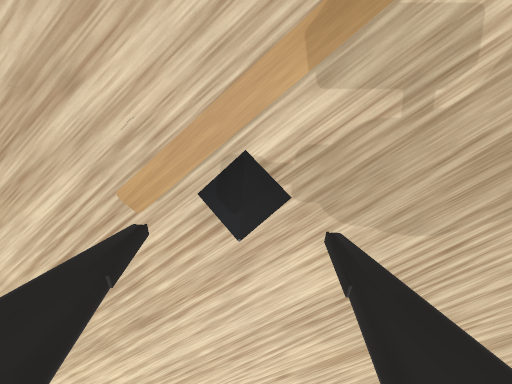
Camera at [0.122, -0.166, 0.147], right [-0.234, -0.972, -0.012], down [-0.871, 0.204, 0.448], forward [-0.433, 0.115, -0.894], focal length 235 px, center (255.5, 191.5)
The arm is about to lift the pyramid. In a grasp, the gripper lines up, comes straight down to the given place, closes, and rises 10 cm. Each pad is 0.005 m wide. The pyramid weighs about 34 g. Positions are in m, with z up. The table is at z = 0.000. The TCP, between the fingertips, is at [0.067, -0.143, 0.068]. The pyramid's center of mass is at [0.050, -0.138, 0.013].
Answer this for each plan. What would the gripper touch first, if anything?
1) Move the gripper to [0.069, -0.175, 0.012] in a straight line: Nothing
